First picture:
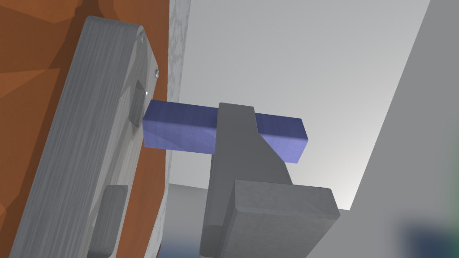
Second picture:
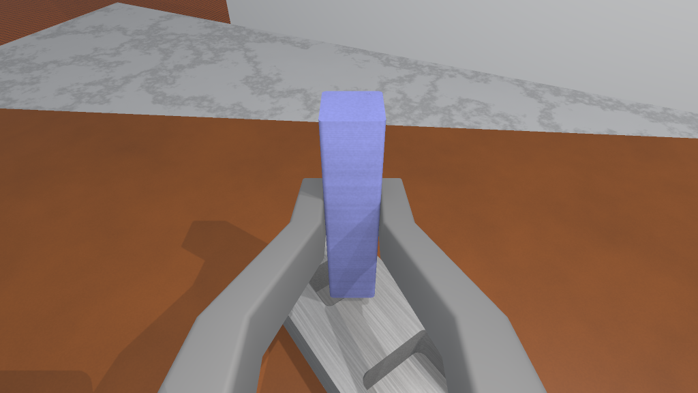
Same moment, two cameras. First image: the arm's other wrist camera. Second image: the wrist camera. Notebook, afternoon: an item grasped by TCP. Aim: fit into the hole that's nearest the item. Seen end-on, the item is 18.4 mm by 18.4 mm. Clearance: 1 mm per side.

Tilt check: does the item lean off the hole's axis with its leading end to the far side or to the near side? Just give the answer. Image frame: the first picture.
Near side

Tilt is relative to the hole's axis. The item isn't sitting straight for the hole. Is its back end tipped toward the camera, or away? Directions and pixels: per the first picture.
Away

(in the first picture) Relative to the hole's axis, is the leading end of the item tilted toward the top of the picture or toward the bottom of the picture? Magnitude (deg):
3° down

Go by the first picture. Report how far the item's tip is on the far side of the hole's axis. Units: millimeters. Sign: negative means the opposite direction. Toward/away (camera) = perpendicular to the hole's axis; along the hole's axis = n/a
+1.7

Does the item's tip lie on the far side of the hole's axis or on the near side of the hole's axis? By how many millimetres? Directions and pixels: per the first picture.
1.7 mm to the far side

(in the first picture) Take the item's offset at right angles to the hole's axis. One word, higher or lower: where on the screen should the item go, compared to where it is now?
higher
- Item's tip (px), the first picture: (148, 123)
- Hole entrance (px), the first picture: (138, 104)
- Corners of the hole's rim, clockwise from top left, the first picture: (138, 77), (147, 92), (139, 127), (128, 118)
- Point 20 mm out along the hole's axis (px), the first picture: (178, 110)
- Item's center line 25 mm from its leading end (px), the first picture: (196, 128)
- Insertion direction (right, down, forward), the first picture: [-0.98, -0.17, -0.07]
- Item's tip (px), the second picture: (352, 279)
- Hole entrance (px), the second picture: (334, 278)
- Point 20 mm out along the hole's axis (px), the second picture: (333, 249)
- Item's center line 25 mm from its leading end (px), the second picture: (352, 238)
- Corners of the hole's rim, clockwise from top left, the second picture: (302, 273), (340, 252), (366, 282), (328, 306)
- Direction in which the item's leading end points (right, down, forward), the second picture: [0.00, 0.76, 0.66]
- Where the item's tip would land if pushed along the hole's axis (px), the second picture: (352, 286)
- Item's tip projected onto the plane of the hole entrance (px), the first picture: (136, 121)

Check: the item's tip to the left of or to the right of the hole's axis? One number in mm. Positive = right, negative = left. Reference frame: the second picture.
+7.7

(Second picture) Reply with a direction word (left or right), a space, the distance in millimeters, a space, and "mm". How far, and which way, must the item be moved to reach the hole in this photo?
left 7.7 mm

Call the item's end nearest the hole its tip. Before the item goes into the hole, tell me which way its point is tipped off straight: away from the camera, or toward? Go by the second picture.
Toward
